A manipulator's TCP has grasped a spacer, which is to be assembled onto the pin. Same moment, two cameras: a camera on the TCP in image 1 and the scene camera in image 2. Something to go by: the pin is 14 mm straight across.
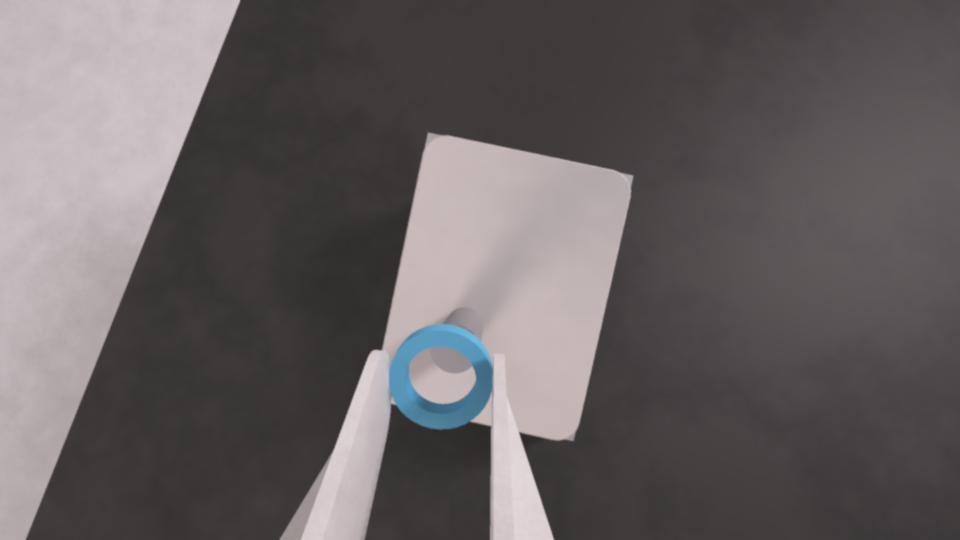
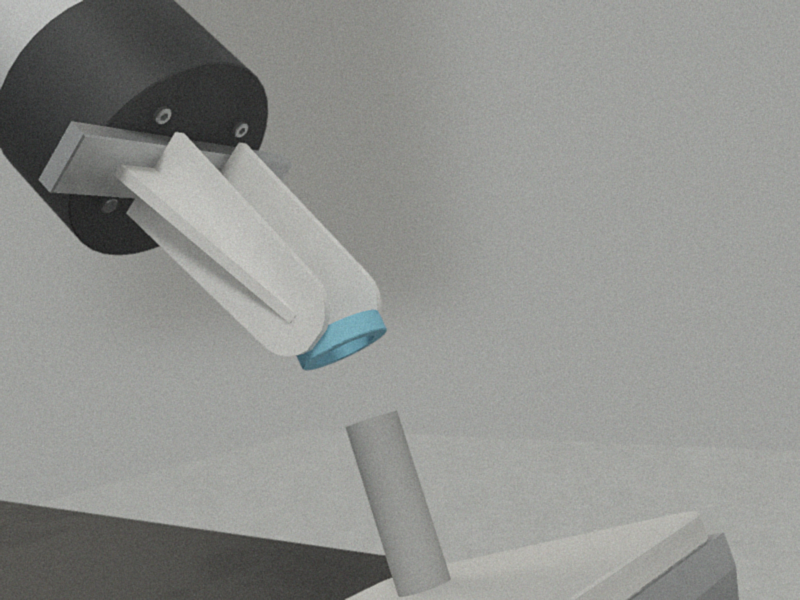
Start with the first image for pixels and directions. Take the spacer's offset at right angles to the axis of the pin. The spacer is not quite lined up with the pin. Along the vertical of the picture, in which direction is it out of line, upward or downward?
Downward
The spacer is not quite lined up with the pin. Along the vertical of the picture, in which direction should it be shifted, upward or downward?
Upward
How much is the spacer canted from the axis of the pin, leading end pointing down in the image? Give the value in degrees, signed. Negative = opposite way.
-8
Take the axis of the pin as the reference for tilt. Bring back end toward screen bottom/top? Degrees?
Toward screen top, 8°
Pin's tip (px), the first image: [454, 348]
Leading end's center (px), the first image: [442, 371]
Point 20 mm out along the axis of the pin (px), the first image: [447, 364]
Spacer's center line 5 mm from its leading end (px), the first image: [440, 379]
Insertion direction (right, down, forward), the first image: [0.03, -0.04, 1.00]
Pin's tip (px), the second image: [371, 419]
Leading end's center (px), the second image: [345, 350]
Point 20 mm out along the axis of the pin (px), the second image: [348, 345]
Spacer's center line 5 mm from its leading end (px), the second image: [337, 333]
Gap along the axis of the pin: 19.3 mm
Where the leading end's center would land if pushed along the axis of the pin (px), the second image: [367, 420]
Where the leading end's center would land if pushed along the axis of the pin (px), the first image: [449, 355]
